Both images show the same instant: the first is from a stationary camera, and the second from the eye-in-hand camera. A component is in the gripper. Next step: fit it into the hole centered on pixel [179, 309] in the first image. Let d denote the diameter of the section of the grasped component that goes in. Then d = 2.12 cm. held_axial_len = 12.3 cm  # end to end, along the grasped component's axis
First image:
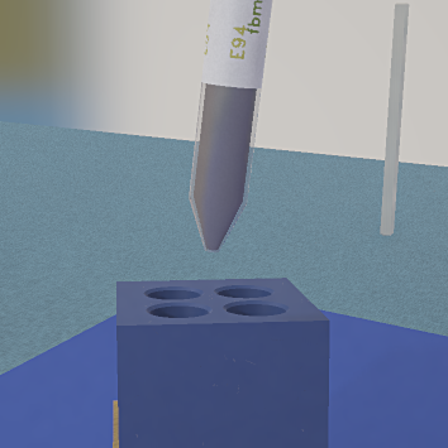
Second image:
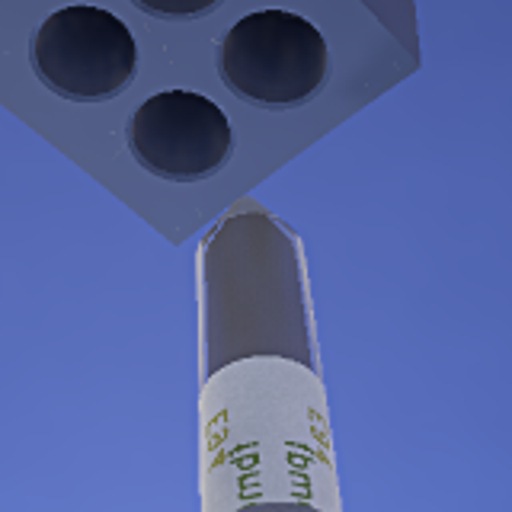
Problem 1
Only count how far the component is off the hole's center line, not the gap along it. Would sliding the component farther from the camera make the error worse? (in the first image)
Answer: No
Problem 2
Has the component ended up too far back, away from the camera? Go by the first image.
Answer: No
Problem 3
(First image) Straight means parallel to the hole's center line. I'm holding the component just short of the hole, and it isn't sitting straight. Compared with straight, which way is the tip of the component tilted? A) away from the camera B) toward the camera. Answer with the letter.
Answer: A
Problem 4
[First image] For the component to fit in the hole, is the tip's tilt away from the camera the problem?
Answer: Yes
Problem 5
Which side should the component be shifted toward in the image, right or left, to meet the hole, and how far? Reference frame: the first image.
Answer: Left, 12.5 mm
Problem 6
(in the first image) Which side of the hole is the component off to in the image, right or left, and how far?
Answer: Right, 12.5 mm
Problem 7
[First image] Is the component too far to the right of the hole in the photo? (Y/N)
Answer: Y
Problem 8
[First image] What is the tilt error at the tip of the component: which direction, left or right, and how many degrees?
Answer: Left, 7°
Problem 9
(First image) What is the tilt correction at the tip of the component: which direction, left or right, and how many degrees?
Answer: Right, 7°
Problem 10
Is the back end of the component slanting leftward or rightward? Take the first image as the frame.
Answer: It slants rightward.
